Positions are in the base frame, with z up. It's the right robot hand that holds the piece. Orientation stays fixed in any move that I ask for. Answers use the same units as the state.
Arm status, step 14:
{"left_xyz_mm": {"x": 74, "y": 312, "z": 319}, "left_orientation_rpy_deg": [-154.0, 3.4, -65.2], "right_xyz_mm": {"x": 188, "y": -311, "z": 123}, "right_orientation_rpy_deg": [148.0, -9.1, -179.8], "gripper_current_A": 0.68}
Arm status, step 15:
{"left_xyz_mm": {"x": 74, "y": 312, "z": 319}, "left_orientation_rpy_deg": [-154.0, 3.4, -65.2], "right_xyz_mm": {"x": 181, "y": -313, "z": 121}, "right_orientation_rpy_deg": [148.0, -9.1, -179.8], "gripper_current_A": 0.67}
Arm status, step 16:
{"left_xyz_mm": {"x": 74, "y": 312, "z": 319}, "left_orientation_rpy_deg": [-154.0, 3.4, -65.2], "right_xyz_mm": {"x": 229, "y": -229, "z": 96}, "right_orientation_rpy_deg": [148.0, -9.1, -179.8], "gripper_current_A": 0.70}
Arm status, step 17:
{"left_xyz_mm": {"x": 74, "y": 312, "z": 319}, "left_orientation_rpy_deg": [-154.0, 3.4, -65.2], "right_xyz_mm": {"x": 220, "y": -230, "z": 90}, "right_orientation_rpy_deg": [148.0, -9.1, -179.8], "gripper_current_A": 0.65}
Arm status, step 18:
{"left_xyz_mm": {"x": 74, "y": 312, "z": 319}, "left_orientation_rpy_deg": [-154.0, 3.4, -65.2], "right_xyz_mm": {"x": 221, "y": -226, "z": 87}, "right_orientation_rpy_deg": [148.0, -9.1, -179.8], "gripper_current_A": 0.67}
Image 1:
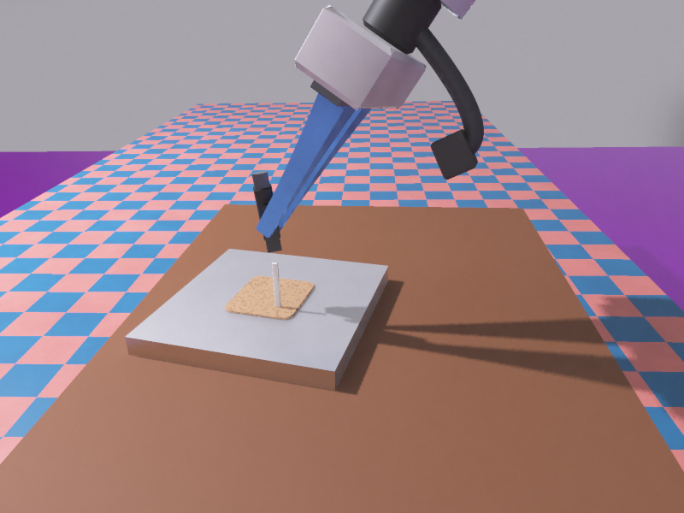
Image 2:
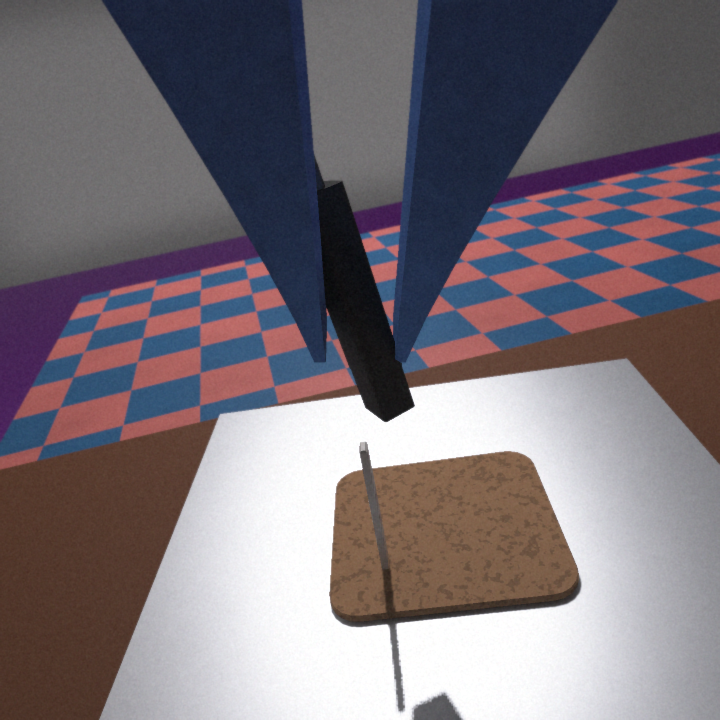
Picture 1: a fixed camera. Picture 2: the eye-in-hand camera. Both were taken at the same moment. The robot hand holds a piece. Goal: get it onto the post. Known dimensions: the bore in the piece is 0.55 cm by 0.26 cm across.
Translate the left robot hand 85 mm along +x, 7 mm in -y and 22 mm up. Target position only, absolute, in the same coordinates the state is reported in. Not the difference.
{"x": 159, "y": 305, "z": 341}
